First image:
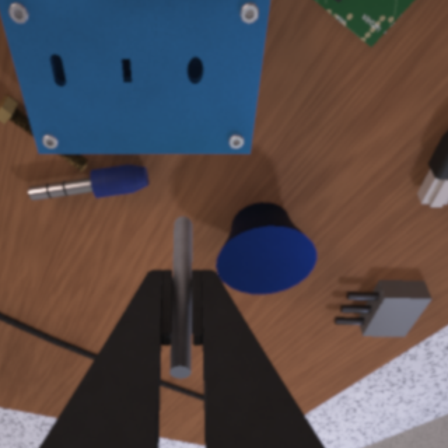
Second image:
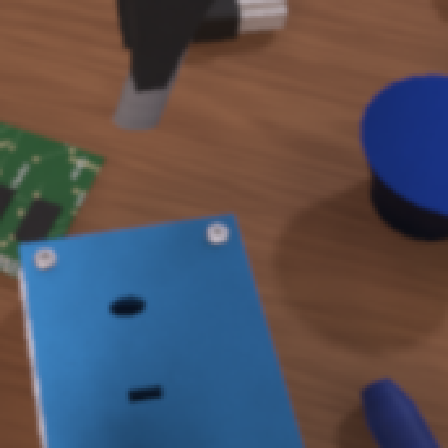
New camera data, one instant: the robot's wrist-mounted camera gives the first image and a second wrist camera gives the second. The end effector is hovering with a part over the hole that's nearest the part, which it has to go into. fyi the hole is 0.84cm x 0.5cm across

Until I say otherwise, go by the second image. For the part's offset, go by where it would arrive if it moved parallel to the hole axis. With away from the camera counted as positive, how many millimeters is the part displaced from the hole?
-4 mm
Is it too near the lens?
Yes
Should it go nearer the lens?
No
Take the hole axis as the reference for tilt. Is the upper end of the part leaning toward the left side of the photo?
No
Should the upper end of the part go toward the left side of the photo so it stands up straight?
Yes
